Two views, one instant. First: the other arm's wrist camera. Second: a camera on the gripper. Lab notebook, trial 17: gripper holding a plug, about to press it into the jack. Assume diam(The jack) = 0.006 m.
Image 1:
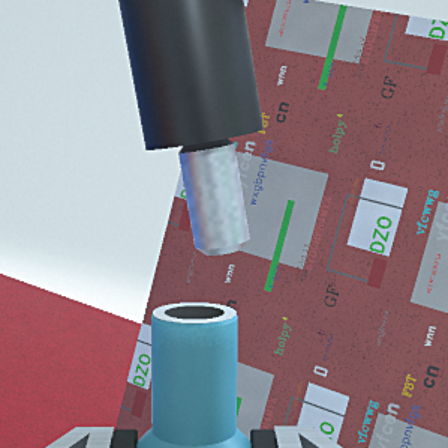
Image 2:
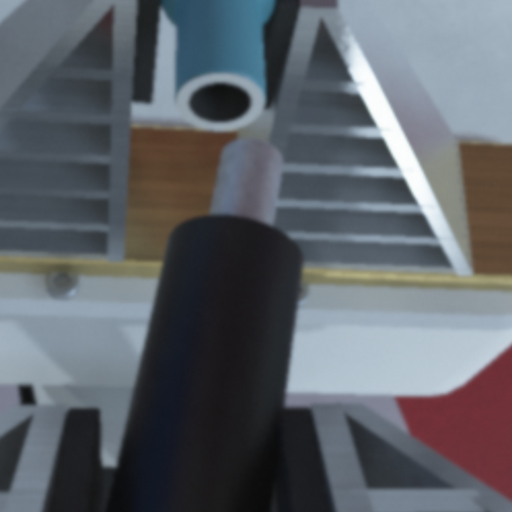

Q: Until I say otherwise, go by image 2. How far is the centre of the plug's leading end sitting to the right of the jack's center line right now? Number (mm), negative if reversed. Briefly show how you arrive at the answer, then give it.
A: Leading end at [253, 151], jack at [220, 102]
Gap along the axis ≈ 6.1 mm
Pushed straight in, it lands at [251, 99]
Its miss has a component of 31.3 px to the right
Scale that way ≈ 10.68 px/mm
Offset = 31.3 / 10.68 = 2.9 mm
Final answer: 2.9
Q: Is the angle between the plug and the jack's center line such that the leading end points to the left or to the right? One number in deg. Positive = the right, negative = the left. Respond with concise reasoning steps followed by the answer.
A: Leading end at [253, 151]
30 mm back along its center line: [195, 475]
If it were straight, that would be at [268, 479]
The difference has a component of 73.3 px to the left
At about 13.89 px/mm, that's 73.3 / 13.89 = 5.3 mm
Its back end leans asin(5.3 / 30) = 10° that way, so its leading end points to the right
Final answer: 10
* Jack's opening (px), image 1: [194, 312]
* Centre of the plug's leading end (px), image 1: [223, 250]
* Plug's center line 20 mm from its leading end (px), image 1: [188, 44]
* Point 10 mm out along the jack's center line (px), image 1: [194, 211]
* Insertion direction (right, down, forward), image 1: [0.00, 0.99, 0.14]
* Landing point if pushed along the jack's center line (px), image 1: [223, 311]
